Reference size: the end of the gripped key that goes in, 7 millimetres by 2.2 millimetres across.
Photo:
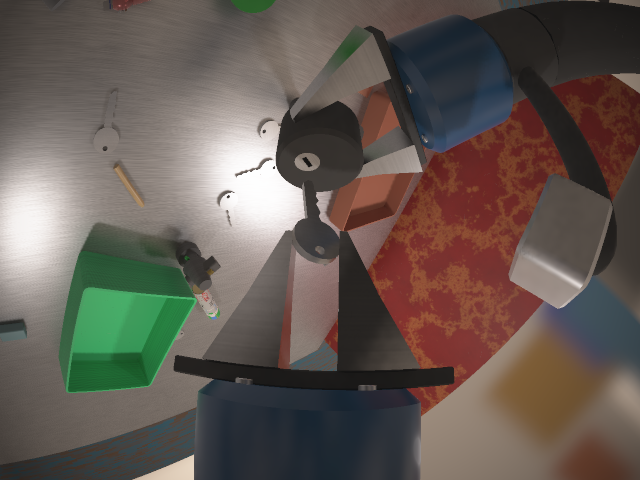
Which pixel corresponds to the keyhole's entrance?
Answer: [307, 162]
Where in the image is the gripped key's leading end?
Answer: [309, 182]
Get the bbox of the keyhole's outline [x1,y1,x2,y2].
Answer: [301, 156, 312, 167]
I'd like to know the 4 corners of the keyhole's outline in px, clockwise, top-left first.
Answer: [301, 158], [306, 156], [312, 165], [308, 167]
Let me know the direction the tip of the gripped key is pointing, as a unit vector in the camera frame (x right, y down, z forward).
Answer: [-0.14, -0.75, 0.64]
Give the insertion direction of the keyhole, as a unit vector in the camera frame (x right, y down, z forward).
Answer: [-0.02, -0.85, 0.52]
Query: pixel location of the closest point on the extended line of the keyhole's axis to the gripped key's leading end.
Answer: [306, 183]
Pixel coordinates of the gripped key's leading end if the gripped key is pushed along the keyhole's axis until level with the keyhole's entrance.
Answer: [310, 160]
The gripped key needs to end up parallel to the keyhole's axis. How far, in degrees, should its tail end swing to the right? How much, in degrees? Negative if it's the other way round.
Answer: -6
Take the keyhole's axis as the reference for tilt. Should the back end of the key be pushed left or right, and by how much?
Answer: Left, 6°
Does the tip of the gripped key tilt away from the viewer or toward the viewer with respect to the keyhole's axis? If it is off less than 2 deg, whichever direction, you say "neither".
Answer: away
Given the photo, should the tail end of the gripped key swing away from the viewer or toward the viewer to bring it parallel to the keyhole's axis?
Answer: away
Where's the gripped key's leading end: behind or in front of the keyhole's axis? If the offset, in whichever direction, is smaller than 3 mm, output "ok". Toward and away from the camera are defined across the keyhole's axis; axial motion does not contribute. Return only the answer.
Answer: ok
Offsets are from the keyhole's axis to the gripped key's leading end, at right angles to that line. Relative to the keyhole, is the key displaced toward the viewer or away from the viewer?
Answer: Toward the viewer
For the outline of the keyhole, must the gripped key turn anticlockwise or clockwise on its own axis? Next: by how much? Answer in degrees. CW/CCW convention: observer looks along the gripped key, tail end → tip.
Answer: clockwise, 36 deg
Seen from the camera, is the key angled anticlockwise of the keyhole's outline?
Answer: Yes
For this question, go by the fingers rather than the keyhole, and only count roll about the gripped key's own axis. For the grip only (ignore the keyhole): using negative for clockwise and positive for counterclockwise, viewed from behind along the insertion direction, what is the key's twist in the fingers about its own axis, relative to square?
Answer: -29°
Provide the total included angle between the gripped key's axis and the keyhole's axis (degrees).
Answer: 11 deg
